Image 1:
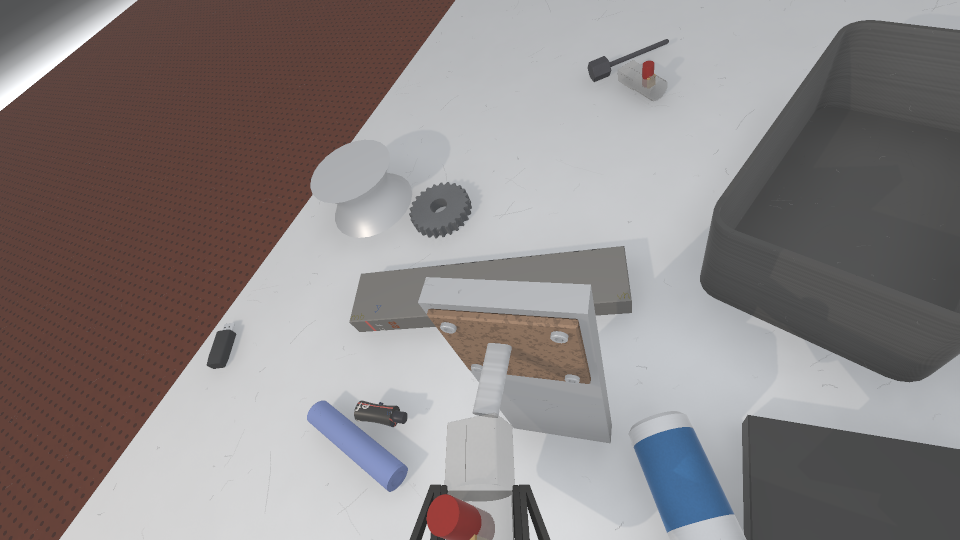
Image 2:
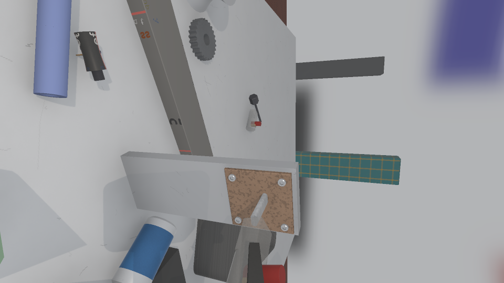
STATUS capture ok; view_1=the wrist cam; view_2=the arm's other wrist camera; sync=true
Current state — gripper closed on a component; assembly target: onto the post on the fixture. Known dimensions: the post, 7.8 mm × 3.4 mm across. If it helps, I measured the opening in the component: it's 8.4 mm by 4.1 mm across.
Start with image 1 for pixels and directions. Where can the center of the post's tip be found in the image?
[485, 415]

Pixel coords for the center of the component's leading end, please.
[480, 424]

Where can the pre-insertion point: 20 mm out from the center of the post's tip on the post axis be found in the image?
[469, 489]

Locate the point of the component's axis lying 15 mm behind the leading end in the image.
[480, 480]

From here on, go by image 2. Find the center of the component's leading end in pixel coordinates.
[257, 226]

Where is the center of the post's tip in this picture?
[253, 220]

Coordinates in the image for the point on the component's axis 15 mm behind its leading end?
[252, 251]

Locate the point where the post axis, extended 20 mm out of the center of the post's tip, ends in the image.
[240, 247]

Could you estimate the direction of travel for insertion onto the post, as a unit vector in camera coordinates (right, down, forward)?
[0.33, -0.37, 0.87]

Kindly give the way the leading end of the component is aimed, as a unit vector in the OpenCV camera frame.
[0.21, -0.59, 0.78]

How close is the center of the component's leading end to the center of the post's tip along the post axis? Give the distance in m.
0.0035 m

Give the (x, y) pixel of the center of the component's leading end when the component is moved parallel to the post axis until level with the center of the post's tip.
[259, 221]

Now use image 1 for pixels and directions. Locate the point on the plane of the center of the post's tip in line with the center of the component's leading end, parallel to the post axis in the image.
[482, 411]

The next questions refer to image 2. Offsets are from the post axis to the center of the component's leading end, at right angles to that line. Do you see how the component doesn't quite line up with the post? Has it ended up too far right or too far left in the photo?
It's ended up too far right.

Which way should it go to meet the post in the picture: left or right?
Left

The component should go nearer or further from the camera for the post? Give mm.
Further, 1.4 mm.

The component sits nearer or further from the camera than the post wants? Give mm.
Nearer, 1.4 mm.

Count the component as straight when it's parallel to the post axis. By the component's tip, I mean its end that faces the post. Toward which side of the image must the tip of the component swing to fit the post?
Right

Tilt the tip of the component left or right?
Right

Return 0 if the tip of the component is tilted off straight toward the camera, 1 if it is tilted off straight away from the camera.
0

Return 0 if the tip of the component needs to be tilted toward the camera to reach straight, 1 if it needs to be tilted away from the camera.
1

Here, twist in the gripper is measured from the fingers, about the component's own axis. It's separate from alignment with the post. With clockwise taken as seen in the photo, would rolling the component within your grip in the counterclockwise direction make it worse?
Yes

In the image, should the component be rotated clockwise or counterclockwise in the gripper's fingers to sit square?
clockwise

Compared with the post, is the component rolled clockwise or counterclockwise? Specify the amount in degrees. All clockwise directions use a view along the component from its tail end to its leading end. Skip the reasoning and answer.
14° counterclockwise

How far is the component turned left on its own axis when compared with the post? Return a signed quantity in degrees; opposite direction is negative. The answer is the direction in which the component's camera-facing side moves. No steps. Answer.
14
